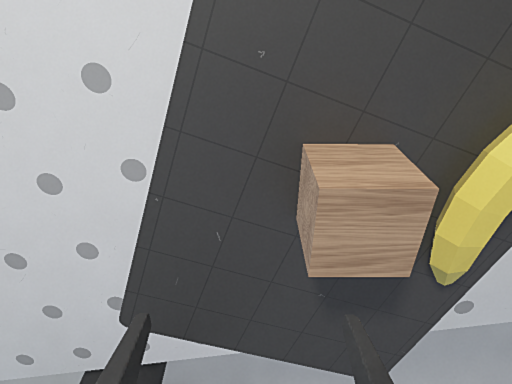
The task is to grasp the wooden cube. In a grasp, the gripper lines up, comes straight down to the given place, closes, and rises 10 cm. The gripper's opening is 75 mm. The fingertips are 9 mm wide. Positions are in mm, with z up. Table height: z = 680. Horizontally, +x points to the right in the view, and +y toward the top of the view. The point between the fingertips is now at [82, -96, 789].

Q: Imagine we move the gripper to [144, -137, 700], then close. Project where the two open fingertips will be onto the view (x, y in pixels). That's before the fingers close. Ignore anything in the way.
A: [285, 249] and [392, 250]

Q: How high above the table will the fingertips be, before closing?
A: 20 mm

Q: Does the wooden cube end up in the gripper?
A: No.
